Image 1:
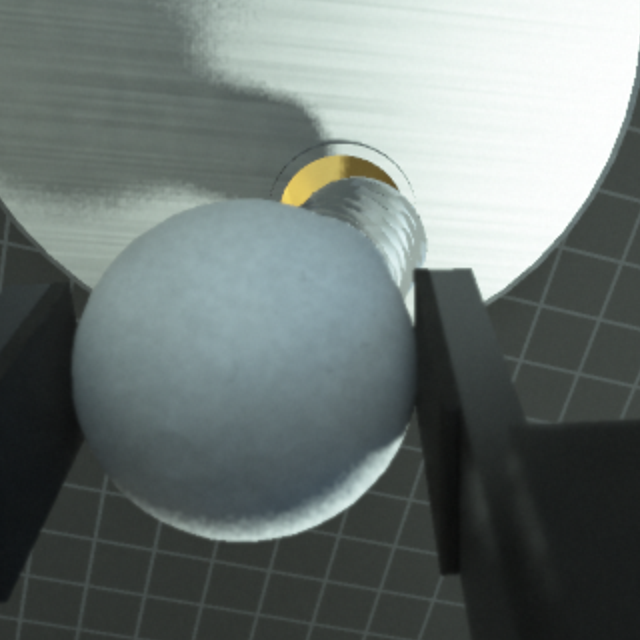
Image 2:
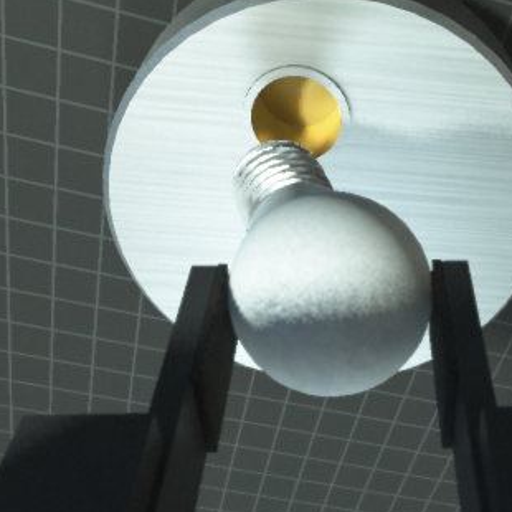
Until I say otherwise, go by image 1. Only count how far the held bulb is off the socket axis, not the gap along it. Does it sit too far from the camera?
No.

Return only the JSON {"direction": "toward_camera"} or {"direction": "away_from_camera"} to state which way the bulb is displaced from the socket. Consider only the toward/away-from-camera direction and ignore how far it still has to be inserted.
{"direction": "toward_camera"}

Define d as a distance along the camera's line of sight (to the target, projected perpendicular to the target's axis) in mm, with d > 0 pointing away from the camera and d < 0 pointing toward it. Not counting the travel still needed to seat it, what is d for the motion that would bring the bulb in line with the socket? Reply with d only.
3

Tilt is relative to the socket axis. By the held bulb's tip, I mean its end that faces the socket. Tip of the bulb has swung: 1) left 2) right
2

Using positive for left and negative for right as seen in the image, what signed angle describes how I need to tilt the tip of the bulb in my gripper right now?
17°

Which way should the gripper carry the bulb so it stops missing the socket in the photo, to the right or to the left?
It should carry it to the left.

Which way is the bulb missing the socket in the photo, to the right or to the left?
It's missing it to the right.

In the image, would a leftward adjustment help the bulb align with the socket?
Yes
